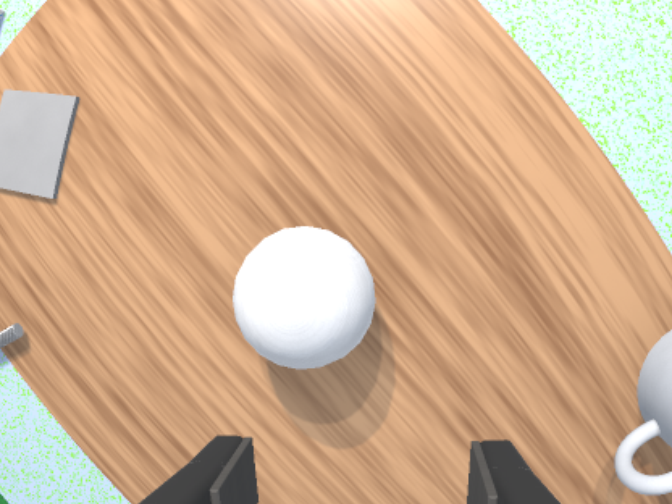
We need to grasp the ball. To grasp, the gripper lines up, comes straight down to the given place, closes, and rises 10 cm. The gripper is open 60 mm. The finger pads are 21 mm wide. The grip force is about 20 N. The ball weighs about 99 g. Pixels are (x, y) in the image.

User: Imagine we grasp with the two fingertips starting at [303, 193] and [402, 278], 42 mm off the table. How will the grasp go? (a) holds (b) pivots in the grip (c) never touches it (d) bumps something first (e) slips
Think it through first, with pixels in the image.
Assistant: Way in: clear.
The fingers overlap it by 11 mm from their tips.
They meet a corner or a slope.
That's too steep for friction to hold.
Answer: e
